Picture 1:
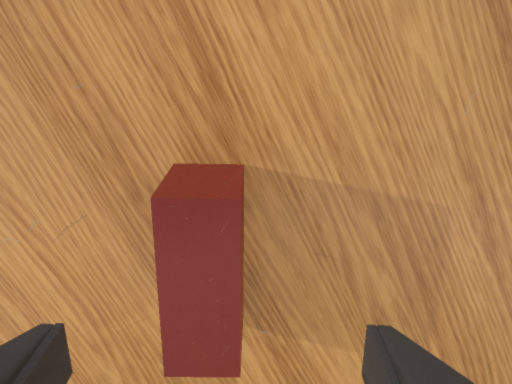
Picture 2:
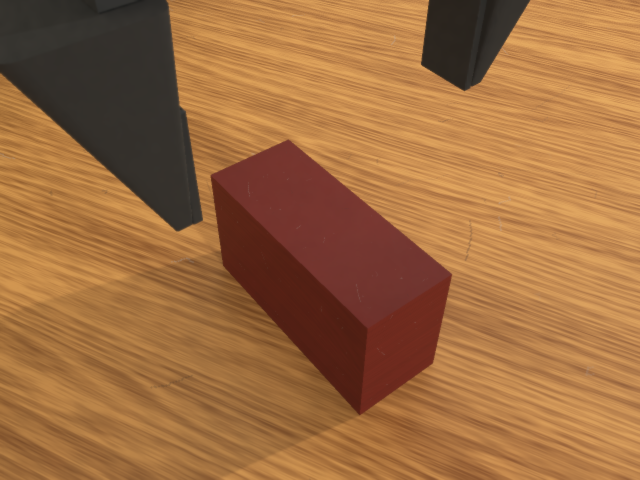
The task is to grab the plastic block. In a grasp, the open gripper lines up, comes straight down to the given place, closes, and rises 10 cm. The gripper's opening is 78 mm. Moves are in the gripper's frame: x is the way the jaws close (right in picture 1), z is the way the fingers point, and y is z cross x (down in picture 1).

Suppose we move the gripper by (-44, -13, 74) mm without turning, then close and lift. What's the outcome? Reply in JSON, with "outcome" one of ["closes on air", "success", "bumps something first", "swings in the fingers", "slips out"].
{"outcome": "bumps something first"}

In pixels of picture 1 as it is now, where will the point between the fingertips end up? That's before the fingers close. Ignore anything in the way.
(126, 201)

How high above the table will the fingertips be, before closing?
17 mm
